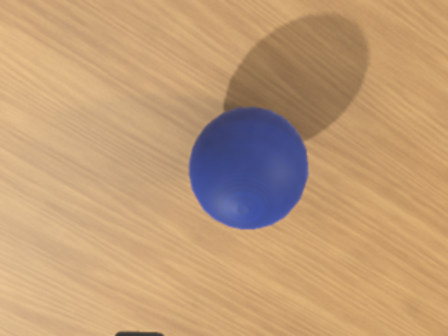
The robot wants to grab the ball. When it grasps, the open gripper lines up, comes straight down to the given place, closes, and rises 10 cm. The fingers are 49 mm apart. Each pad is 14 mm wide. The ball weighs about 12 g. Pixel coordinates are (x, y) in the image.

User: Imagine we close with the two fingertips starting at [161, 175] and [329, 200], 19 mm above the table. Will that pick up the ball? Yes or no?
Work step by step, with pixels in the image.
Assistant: Way in: clear.
The fingers overlap it by 15 mm from their tips.
Width at the pads: 33 mm
Once gripped, the pads press on it about 10° from head-on.
Weight: about 12 g
Center of mass: [249, 166], 6 mm horizontally from the middle of where it's gripped
The pads can hold that.
Answer: Yes
